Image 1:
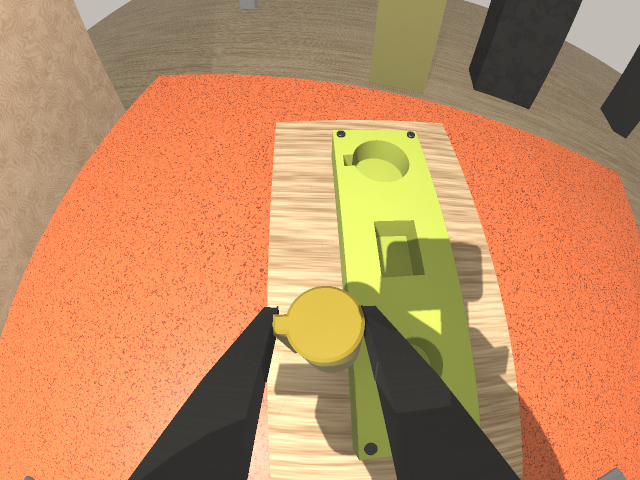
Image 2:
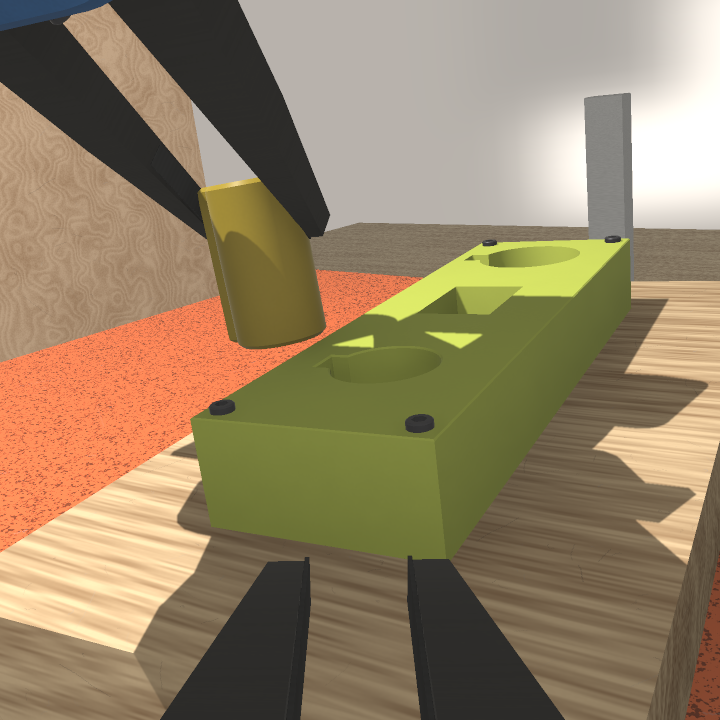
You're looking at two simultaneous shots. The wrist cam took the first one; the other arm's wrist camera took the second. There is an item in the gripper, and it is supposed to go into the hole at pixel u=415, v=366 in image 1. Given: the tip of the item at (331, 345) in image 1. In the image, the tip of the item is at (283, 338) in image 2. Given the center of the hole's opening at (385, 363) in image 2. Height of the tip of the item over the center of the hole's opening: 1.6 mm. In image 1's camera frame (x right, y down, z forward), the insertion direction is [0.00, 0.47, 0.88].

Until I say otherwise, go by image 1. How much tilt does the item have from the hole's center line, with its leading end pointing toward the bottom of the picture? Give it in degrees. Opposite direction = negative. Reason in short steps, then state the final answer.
Leading end at (331, 345)
30 mm back along its center line: (327, 332)
If it were straight, that would be at (334, 335)
The difference has a component of 2.5 px toward the top of the picture
At about 2.6 px/mm, that's 2.5 / 2.6 = 1.0 mm
Its rear end leans asin(1.0 / 30) = 2° that way, so its leading end points toward the bottom of the picture
So: 2
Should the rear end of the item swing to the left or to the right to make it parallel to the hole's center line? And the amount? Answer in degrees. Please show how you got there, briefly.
Leading end at (331, 345)
30 mm back along its center line: (327, 332)
If it were straight, that would be at (334, 335)
The difference has a component of 7.0 px to the left
At about 2.69 px/mm, that's 7.0 / 2.69 = 2.6 mm
Its rear end leans asin(2.6 / 30) = 5° that way, so its leading end points to the right
So: right, 5°
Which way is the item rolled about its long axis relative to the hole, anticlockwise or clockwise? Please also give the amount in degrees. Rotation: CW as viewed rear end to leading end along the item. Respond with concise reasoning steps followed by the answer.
Across its leading end, its midline runs from (302, 346) to (361, 344)
Matched to the hole, that would run from (302, 347) to (361, 343)
So it's rolled about 2° clockwise
So: clockwise, 2°
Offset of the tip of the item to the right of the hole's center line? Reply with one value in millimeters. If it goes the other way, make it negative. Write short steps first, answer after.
Leading end at (331, 345), hole at (415, 366)
Gap along the axis ≈ 1.6 mm
Pushed straight in, it lands at (331, 346)
Its miss has a component of 83.7 px to the left
Scale that way ≈ 2.08 px/mm
Offset = 83.7 / 2.08 = 40.2 mm
So: -40.2
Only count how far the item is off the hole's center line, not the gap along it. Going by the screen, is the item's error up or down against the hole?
The error is up on the screen.
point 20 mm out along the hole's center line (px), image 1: (429, 362)
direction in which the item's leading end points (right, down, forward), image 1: [0.09, 0.49, 0.87]
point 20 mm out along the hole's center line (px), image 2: (376, 288)
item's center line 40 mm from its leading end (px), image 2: (255, 201)
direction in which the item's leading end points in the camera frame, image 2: [0.18, 0.95, 0.24]
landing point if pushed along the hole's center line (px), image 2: (284, 343)
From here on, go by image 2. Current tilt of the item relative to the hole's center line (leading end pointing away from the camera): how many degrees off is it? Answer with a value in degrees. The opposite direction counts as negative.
-4
